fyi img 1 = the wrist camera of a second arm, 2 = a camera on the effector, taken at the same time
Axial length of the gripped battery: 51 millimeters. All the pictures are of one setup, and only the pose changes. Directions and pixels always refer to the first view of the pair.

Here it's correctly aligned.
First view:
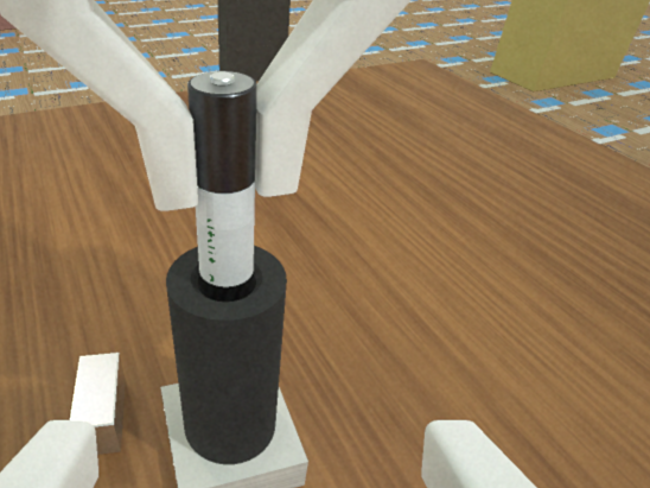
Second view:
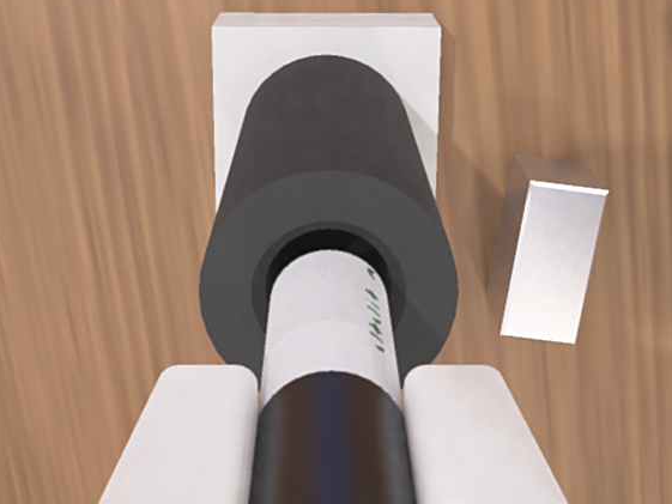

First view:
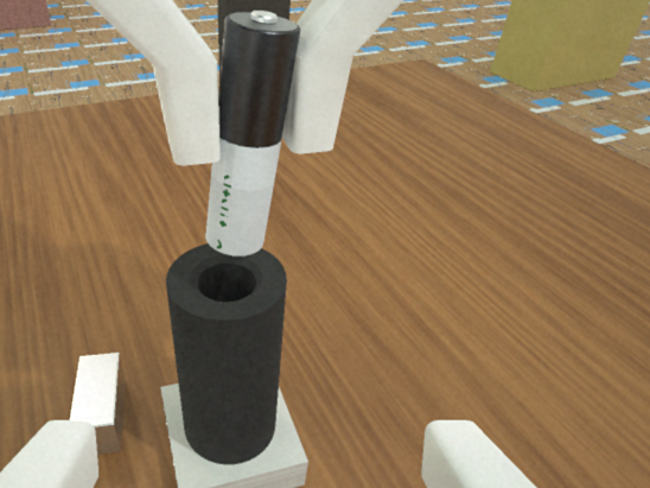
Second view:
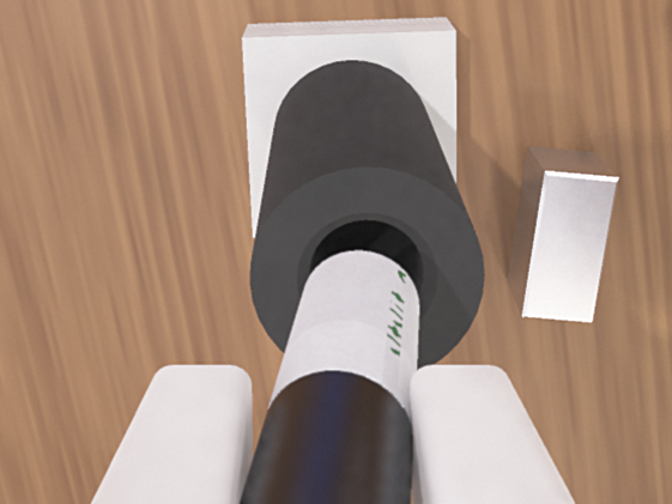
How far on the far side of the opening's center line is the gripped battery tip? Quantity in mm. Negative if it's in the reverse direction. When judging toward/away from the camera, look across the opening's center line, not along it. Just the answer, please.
-3
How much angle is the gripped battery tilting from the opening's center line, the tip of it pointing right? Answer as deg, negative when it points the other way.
-7
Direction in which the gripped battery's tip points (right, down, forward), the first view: [-0.13, 0.78, 0.61]

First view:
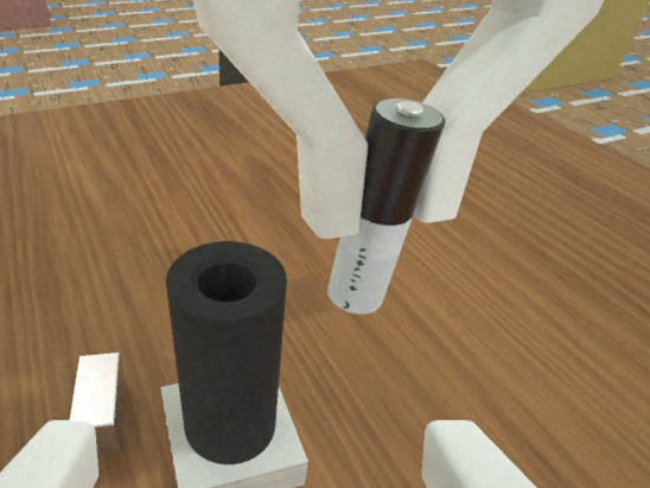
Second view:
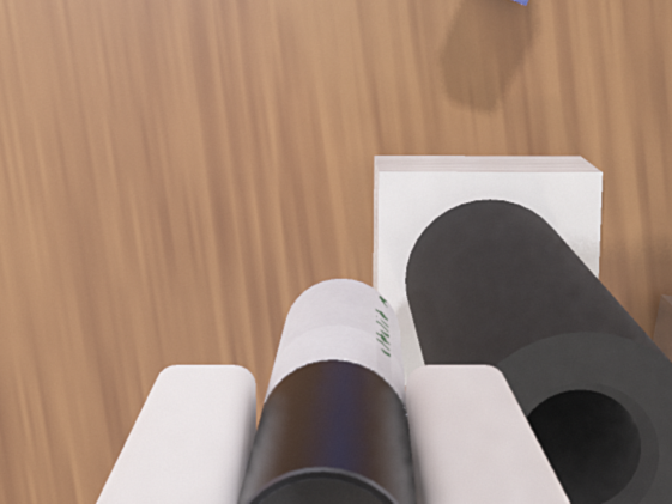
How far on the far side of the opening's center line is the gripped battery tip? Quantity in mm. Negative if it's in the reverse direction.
-3
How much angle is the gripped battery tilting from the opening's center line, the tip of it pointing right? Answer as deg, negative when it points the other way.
-4
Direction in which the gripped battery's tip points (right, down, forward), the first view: [-0.08, 0.75, 0.66]

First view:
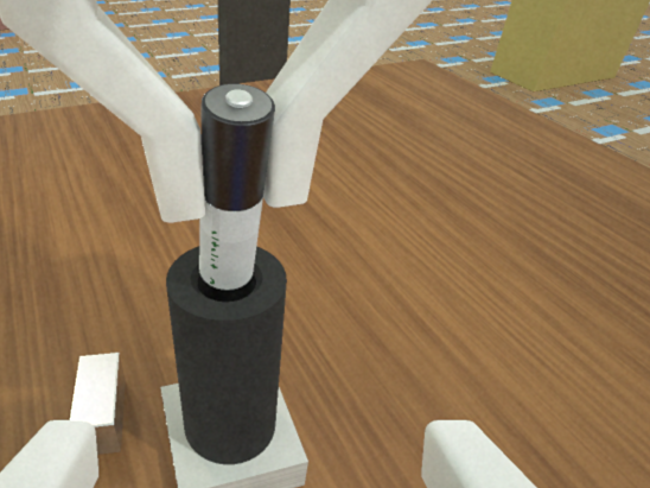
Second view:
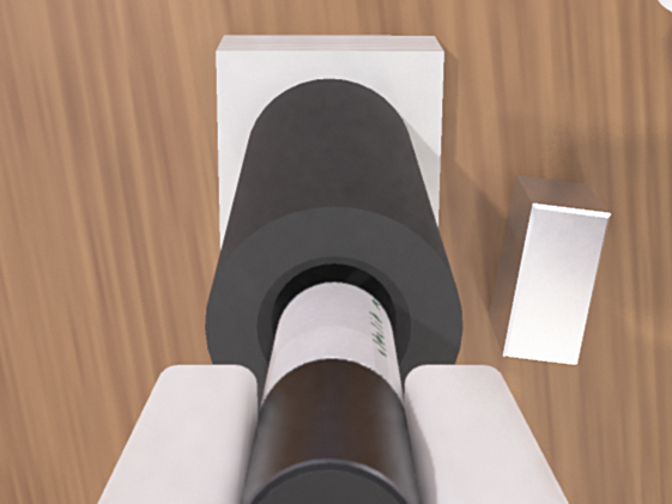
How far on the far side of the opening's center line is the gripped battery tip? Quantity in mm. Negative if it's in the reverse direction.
0
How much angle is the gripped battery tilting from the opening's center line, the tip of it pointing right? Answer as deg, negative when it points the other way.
-4
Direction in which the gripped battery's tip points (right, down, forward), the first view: [-0.09, 0.65, 0.76]

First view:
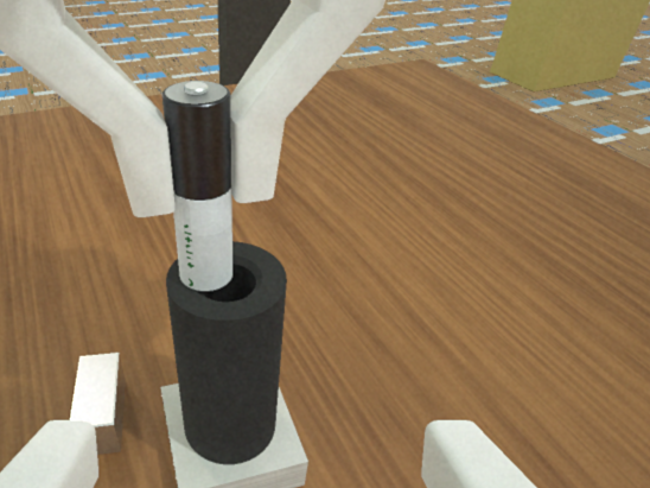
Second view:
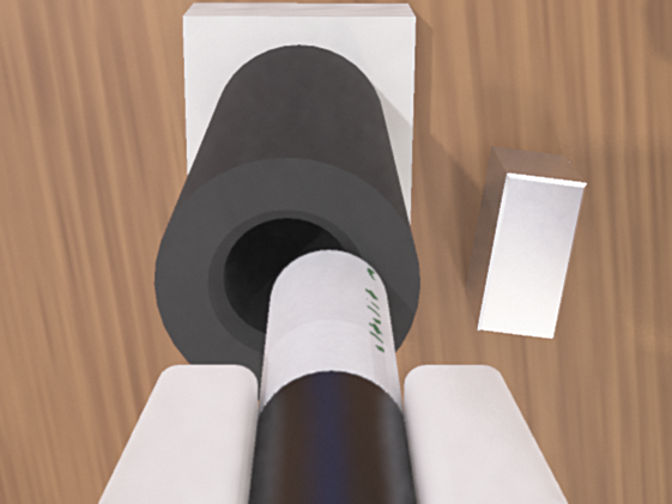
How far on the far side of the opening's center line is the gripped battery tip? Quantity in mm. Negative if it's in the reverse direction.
1
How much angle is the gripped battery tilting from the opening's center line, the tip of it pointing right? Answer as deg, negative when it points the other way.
0
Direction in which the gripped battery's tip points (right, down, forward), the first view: [-0.02, 0.77, 0.64]
